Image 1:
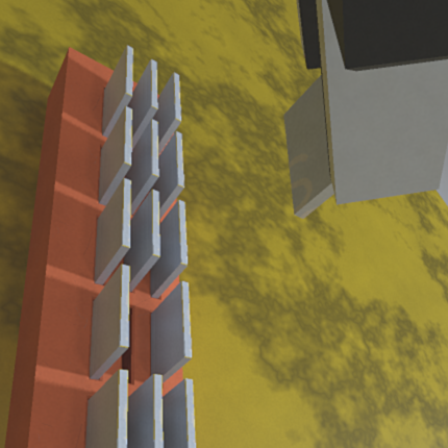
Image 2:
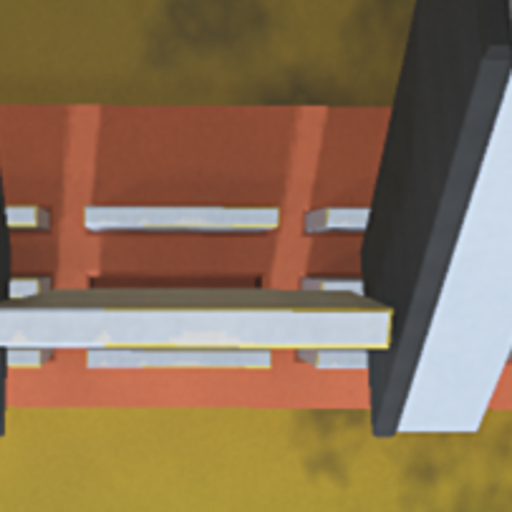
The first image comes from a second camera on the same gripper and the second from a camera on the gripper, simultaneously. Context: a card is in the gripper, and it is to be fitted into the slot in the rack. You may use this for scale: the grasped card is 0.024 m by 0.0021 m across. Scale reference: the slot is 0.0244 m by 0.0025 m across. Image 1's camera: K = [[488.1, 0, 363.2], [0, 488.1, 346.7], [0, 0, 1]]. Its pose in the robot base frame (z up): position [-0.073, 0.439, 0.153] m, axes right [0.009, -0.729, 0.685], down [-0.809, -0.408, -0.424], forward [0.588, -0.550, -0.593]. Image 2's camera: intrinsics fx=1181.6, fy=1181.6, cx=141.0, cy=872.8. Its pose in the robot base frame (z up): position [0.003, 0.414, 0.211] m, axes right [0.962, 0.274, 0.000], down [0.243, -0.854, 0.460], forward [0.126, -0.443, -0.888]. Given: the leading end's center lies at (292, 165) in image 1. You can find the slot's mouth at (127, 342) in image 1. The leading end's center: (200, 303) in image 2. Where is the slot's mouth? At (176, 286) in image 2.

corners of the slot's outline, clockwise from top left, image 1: (123, 305), (132, 307), (132, 382), (122, 381)
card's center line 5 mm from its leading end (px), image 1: (309, 149)
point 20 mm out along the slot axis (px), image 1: (158, 309)
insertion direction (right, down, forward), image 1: [-0.68, 0.42, 0.59]
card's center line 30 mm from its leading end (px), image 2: (184, 325)
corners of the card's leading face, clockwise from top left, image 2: (55, 288), (348, 289), (346, 317), (56, 316)
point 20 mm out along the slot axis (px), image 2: (180, 289)
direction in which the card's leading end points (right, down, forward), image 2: [0.08, -0.47, 0.88]
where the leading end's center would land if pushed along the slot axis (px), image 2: (176, 285)
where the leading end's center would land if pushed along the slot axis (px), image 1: (127, 342)

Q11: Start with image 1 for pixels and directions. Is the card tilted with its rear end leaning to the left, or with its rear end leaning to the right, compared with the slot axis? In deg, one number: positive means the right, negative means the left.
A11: 3

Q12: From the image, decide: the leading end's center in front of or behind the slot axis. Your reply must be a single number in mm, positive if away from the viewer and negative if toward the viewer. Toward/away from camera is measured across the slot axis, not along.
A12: 0

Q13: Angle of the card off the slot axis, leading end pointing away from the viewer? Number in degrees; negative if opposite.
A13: 3
